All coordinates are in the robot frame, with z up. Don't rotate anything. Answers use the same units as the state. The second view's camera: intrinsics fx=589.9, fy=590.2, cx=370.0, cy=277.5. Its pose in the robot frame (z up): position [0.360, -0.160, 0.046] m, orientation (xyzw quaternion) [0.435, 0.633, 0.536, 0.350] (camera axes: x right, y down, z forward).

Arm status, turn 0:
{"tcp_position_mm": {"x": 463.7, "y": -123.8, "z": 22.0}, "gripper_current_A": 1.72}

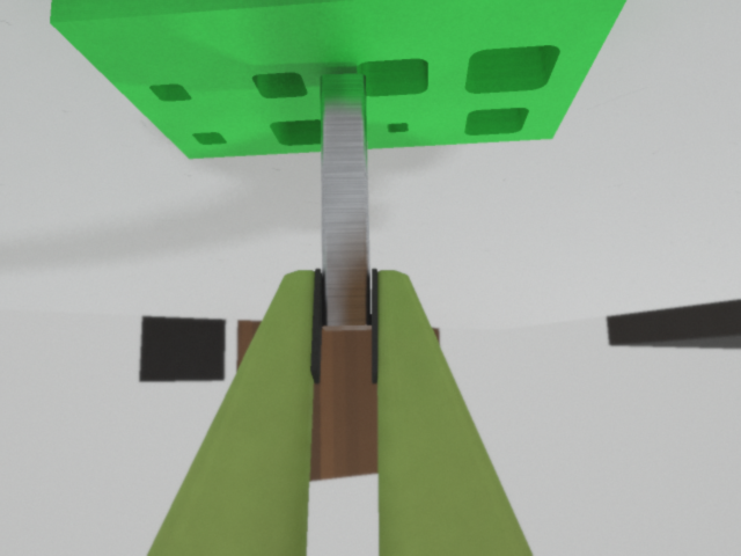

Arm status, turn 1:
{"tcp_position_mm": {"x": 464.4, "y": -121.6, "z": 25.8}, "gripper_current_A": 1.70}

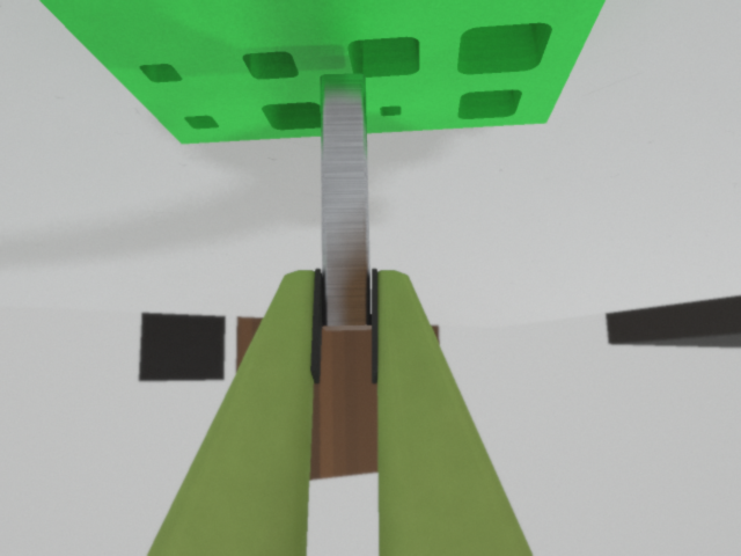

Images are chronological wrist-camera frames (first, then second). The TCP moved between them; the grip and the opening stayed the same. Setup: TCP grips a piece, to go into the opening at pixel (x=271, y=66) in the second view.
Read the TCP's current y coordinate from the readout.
-121.6 mm
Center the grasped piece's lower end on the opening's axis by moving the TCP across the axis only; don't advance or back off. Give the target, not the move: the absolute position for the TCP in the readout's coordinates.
{"x": 472.9, "y": -134.8, "z": 25.8}
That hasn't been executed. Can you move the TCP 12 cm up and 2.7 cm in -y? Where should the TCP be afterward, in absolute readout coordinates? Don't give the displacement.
{"x": 464.4, "y": -148.6, "z": 145.8}
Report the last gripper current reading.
1.70 A
